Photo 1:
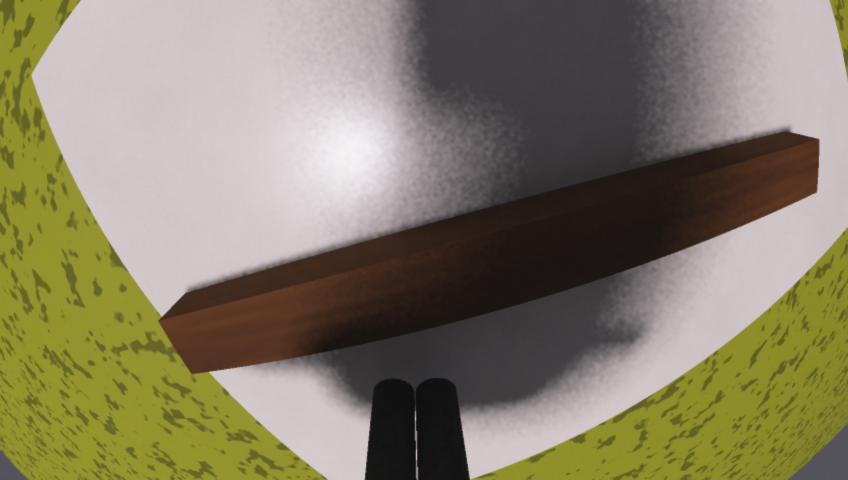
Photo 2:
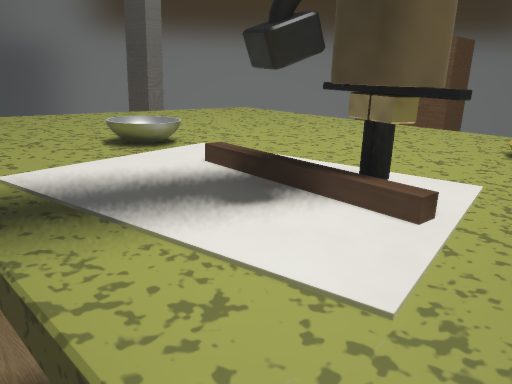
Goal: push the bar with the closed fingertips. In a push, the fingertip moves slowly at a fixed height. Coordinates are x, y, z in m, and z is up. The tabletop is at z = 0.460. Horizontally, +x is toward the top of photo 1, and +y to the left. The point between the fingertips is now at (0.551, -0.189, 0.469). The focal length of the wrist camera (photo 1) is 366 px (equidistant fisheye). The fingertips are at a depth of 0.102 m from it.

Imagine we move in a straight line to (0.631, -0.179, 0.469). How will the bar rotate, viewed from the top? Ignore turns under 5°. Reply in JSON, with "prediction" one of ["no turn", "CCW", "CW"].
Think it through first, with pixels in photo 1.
The push goes from (414, 392) to (366, 101).
In photo 1, it goes mostly up.
The center of mass is at (554, 239).
The push's line passes left of the center of mass.
Pushing up, left of the center of mass, turns it clockwise.
Answer: {"prediction": "CW"}
